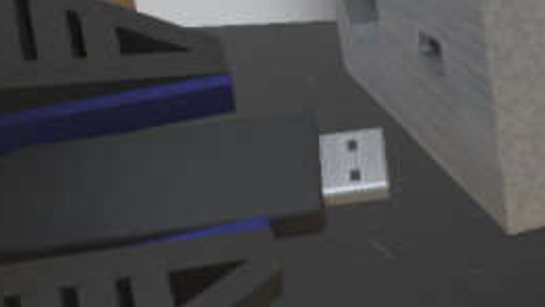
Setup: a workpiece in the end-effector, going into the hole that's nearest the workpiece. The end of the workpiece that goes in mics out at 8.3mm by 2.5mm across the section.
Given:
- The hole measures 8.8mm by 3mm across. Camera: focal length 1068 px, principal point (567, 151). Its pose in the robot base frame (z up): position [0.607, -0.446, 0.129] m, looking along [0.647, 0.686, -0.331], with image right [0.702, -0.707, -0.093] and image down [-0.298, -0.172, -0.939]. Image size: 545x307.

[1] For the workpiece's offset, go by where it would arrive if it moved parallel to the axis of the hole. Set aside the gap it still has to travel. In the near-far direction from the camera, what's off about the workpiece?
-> It's too far from the camera.

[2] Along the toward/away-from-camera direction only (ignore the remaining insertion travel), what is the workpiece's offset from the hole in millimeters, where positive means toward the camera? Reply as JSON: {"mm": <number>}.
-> {"mm": -5.1}

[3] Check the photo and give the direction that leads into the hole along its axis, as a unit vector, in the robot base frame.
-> [0.92, -0.38, 0.00]

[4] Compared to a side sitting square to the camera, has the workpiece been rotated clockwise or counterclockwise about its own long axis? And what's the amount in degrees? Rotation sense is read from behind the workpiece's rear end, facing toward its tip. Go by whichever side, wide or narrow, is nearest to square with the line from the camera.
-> 31 degrees counterclockwise

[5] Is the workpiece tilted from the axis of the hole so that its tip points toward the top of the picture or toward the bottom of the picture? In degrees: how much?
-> 4 degrees down

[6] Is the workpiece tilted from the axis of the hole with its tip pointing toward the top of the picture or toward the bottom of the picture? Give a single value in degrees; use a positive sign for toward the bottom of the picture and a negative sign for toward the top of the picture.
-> 4

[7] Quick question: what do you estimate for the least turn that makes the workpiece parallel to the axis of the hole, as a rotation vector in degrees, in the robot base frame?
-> [0, 0, 14]

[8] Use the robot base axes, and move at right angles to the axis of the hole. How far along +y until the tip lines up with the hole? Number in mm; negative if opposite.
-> -1.8

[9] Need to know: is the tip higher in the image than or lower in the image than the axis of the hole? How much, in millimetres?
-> 10.6 mm lower

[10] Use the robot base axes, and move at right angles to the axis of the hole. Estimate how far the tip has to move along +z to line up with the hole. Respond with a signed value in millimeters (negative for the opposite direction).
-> 11.6

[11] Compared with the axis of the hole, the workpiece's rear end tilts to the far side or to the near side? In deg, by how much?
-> 13 degrees to the far side

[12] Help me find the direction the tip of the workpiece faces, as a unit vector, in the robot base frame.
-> [0.81, -0.59, -0.01]

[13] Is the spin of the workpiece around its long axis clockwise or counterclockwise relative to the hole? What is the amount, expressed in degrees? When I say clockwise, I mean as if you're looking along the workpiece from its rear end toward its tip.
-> 41 degrees clockwise

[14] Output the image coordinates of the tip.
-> (386, 162)

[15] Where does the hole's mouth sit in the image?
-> (430, 49)

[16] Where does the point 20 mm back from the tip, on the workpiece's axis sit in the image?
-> (194, 187)

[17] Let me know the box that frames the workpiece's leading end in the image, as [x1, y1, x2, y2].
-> [382, 127, 391, 197]

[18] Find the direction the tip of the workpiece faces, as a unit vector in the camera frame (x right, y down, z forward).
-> [0.98, -0.13, 0.12]

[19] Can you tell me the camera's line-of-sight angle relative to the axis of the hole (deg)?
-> 76

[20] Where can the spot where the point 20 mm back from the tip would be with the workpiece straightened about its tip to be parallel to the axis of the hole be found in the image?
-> (192, 204)

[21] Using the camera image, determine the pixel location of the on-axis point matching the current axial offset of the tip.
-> (374, 59)

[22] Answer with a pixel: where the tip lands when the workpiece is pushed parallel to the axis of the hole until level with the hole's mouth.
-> (440, 150)

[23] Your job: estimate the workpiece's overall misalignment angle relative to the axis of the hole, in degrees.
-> 14
